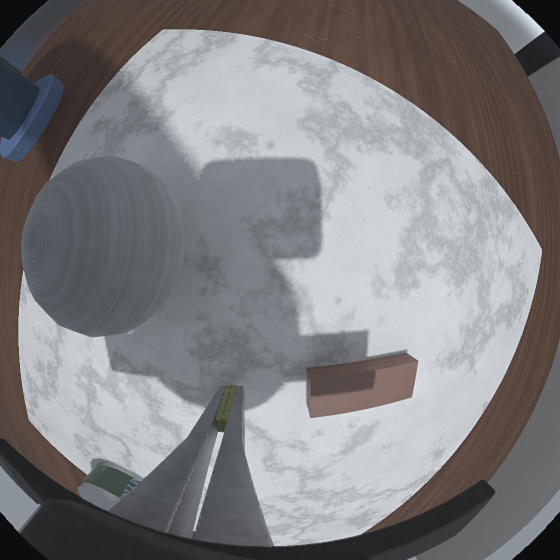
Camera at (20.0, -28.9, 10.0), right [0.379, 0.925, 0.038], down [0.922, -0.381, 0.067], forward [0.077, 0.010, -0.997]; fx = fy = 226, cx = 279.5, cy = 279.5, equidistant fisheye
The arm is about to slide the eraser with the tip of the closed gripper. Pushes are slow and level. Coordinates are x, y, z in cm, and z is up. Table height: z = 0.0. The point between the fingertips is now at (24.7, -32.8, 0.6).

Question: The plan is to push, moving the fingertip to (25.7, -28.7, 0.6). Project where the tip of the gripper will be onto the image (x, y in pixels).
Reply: (321, 377)

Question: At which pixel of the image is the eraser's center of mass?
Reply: (363, 385)

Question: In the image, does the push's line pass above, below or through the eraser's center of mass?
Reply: Above it

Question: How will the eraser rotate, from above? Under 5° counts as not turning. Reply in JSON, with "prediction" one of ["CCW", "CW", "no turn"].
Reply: {"prediction": "CW"}

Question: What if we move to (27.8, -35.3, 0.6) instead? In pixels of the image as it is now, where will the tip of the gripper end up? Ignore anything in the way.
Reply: (219, 444)
